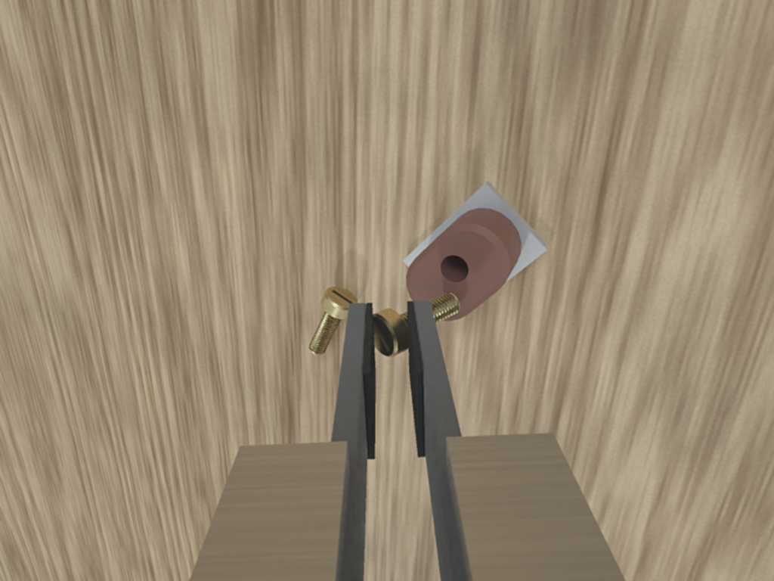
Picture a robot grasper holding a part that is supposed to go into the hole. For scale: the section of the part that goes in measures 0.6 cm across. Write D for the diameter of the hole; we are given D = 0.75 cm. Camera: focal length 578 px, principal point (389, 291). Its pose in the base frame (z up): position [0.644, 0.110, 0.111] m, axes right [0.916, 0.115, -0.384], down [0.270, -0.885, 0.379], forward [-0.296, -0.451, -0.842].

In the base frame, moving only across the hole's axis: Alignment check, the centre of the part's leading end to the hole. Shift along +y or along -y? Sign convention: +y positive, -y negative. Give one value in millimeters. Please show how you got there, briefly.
Move right ≈ -0.4 mm, along [0.99, 0.12, 0.00]
Move toward the bottom of the picture ≈ -8.9 mm, along [0.12, -0.99, 0.00]
y: -0.4 × 0.12 + -8.9 × -0.99 = 8.8 mm
Answer: 8.8

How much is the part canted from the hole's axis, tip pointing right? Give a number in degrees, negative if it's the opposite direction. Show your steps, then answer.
Tip at (452, 302)
20 mm back along its center line: (393, 330)
If it were straight, that would be at (427, 336)
The difference has a component of 38.7 px left
At about 4.0 px/mm, that's 38.7 / 4.0 = 9.7 mm
Its tail end leans asin(9.7 / 20) = 29° that way, so its tip points right
Answer: 29

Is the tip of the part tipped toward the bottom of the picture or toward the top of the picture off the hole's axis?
up

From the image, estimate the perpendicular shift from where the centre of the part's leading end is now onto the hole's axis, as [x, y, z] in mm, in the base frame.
[-1.5, 8.8, 0.0]

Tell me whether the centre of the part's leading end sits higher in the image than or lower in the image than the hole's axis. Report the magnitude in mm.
lower, 8.9 mm

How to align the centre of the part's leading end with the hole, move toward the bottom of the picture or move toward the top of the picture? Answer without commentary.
up

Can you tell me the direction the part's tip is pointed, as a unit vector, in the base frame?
[0.47, 0.14, -0.87]
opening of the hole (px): (454, 268)
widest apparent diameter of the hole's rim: 29 px
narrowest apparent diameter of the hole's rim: 26 px
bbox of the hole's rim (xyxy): [440, 255, 468, 282]
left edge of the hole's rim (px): (440, 266)
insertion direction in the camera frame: [0.38, -0.38, 0.84]
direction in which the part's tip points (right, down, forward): [0.78, -0.33, 0.53]
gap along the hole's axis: 1.5 mm
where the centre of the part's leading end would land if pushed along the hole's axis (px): (454, 300)
